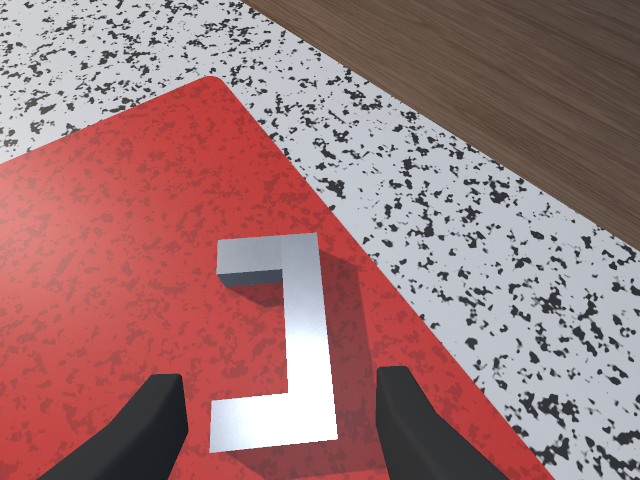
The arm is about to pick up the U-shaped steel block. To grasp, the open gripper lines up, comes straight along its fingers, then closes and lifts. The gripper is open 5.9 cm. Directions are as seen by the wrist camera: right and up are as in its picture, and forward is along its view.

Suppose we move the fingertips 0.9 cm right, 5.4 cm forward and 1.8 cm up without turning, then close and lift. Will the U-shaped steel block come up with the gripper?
Yes

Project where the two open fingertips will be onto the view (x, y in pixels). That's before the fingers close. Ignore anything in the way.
(250, 311) and (377, 307)

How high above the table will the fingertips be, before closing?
1.4 cm

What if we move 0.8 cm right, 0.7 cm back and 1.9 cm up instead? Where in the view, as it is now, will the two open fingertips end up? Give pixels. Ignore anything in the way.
(202, 348) and (405, 342)

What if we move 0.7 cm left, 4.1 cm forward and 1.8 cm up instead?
(205, 318) and (343, 313)

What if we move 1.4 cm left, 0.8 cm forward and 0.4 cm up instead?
(152, 382) and (330, 375)

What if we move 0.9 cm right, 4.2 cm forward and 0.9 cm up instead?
(243, 338) and (380, 333)

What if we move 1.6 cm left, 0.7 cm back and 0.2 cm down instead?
(120, 423) and (324, 415)

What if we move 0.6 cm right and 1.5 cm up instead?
(203, 354) and (394, 348)
